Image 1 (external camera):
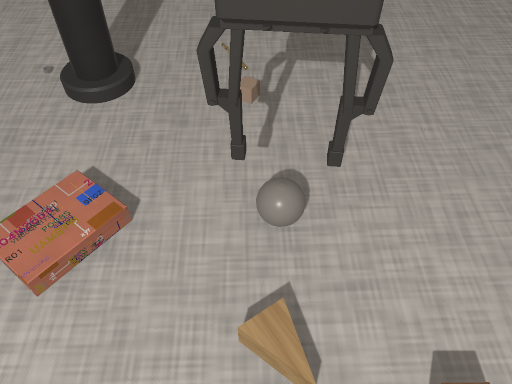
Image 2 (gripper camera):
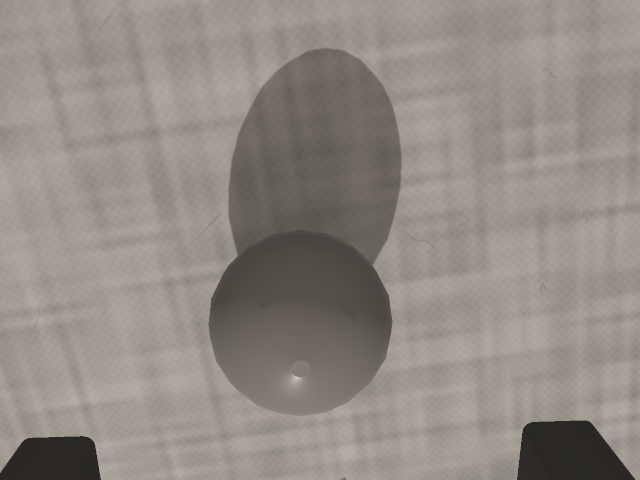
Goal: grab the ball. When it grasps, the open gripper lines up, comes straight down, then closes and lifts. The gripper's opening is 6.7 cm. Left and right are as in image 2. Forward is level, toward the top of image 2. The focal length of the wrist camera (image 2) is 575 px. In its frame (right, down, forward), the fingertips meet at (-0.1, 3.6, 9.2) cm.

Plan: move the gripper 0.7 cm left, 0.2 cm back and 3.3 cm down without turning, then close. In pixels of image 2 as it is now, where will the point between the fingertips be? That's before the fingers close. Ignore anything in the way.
(277, 369)

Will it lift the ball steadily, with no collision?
No

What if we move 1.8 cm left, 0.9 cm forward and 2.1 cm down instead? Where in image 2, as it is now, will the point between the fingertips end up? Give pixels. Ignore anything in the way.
(212, 349)

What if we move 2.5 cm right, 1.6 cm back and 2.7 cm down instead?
(424, 439)

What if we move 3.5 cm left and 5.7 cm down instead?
(168, 312)

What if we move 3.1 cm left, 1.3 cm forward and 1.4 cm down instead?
(132, 351)

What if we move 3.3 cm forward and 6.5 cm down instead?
(306, 175)

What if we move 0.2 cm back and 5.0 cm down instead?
(308, 331)
